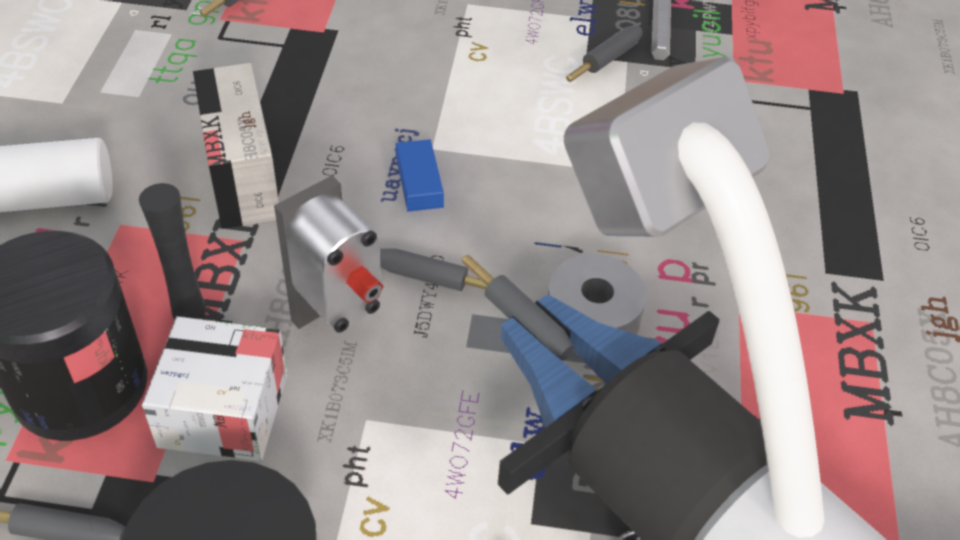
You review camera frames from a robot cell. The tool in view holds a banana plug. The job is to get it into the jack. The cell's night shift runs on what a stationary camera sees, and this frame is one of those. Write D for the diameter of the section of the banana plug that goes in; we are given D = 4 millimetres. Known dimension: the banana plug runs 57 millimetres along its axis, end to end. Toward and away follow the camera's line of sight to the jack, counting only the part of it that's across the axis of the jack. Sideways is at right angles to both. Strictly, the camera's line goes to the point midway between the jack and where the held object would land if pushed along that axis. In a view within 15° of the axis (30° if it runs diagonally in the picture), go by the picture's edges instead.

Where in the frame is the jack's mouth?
(373, 293)
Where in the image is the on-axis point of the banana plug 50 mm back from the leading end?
(553, 340)
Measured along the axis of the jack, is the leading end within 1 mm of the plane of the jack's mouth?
No
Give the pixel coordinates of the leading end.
(464, 257)
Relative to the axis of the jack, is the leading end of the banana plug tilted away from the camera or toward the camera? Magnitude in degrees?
0°
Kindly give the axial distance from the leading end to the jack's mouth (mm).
9.4 mm
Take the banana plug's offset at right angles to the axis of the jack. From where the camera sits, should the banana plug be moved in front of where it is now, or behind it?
in front
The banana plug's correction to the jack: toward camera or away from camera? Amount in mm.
Toward camera, 14.3 mm.
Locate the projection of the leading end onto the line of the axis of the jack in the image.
(388, 308)
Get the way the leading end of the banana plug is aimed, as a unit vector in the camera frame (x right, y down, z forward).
[-0.64, -0.60, 0.48]
